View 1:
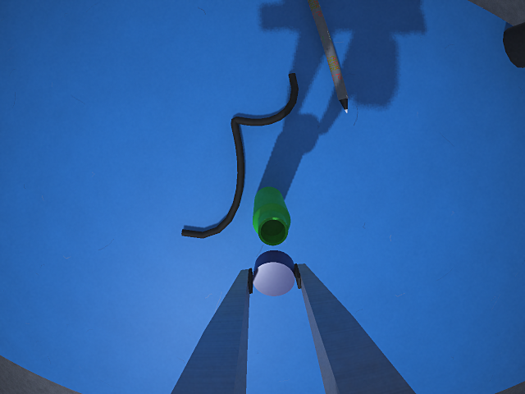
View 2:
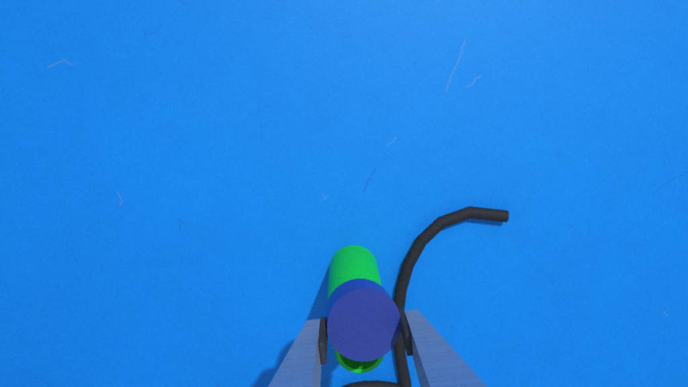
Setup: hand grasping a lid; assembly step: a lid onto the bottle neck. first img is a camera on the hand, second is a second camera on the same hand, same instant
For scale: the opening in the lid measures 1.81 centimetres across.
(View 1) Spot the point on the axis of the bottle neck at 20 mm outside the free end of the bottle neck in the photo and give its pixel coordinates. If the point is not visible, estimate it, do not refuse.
(274, 244)
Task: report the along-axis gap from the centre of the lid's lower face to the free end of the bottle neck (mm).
8
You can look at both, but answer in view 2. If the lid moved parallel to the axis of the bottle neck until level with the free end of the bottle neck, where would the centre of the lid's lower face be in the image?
(358, 301)
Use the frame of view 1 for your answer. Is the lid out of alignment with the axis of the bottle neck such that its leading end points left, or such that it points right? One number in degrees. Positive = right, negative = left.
5.7
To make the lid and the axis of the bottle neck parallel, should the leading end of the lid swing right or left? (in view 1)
Left
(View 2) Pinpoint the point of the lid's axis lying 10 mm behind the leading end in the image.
(363, 322)
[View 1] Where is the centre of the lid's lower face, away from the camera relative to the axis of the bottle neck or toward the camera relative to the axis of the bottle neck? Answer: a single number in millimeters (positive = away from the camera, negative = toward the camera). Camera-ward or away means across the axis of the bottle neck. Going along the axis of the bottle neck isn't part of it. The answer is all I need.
18
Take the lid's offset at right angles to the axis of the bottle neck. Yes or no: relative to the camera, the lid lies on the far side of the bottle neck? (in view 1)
Yes
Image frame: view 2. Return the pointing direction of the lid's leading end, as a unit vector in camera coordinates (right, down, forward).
[-0.09, -0.06, 0.99]
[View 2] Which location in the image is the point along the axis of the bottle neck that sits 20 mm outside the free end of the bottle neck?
(362, 384)
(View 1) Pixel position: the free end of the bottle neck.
(273, 231)
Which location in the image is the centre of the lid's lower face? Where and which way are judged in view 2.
(359, 312)
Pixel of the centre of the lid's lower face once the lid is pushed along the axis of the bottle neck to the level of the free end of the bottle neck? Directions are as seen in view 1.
(273, 261)
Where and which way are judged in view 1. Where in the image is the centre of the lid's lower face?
(274, 266)
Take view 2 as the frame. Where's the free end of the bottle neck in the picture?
(359, 351)
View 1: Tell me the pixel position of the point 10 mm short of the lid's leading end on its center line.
(273, 277)
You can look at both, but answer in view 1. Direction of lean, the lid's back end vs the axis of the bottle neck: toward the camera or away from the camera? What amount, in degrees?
7.4° away
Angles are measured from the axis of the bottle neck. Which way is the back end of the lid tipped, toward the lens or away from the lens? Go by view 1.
Away from the lens
